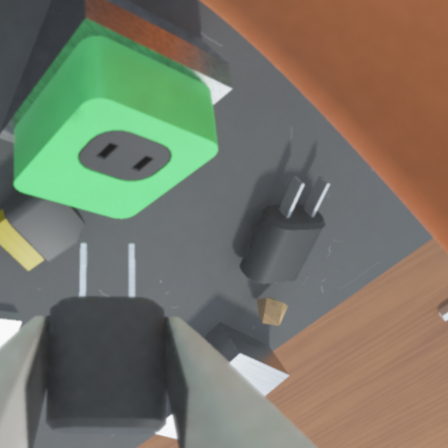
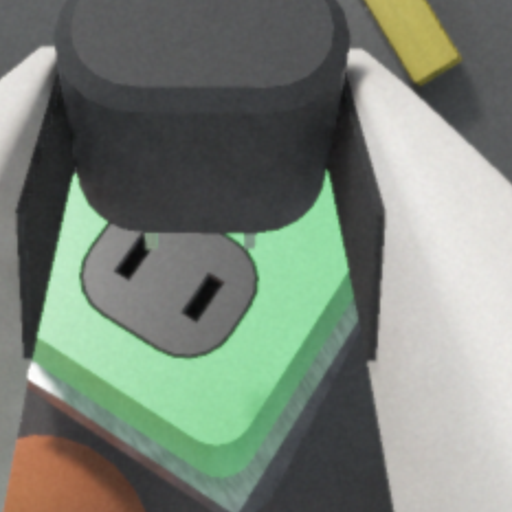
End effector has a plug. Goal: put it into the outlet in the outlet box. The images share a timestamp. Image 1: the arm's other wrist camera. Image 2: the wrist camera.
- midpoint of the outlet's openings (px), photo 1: (124,157)
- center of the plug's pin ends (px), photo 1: (107,247)
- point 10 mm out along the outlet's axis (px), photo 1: (126,187)
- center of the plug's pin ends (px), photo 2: (200,228)
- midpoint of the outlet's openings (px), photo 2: (168,276)
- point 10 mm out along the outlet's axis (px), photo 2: (164,251)
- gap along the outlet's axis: 31.7 mm
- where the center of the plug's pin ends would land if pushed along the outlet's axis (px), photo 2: (210,312)
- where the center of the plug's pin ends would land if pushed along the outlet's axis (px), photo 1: (102,146)
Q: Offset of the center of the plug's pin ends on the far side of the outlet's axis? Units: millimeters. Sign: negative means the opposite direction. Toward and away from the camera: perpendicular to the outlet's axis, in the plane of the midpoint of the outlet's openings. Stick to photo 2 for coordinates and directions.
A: -6.9
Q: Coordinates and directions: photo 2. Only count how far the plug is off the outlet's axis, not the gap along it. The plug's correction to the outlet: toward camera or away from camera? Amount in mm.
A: Away from camera, 6.9 mm.
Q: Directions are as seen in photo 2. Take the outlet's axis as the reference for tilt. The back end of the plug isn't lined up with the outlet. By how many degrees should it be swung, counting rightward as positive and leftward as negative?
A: -3°
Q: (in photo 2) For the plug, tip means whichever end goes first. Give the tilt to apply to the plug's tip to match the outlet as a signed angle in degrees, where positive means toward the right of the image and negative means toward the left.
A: +3°
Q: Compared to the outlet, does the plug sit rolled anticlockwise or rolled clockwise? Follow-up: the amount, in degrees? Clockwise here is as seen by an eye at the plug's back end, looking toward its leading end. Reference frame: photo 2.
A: 33° anticlockwise
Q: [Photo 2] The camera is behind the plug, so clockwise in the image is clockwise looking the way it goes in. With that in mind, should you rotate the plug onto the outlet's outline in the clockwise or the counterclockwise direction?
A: Rotate it in the clockwise direction.
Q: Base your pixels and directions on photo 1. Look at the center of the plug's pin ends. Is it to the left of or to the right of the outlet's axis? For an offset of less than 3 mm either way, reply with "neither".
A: left
